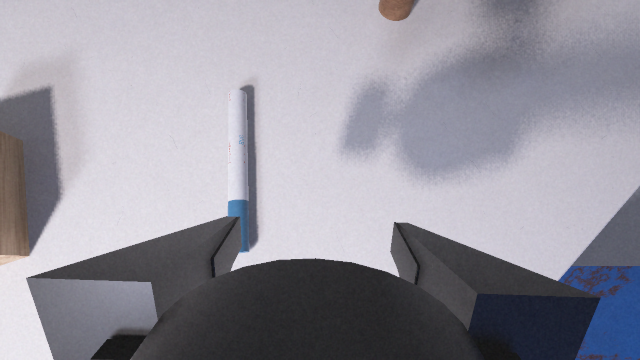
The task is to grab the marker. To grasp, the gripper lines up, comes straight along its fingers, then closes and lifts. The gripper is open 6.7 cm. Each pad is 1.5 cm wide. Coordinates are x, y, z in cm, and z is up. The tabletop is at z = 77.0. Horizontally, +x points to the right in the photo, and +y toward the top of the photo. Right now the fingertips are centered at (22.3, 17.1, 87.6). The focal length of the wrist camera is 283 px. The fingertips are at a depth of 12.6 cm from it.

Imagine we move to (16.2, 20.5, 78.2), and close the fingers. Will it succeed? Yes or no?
Yes

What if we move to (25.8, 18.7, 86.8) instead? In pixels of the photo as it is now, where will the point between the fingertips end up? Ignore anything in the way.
(388, 201)

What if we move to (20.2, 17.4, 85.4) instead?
(276, 233)
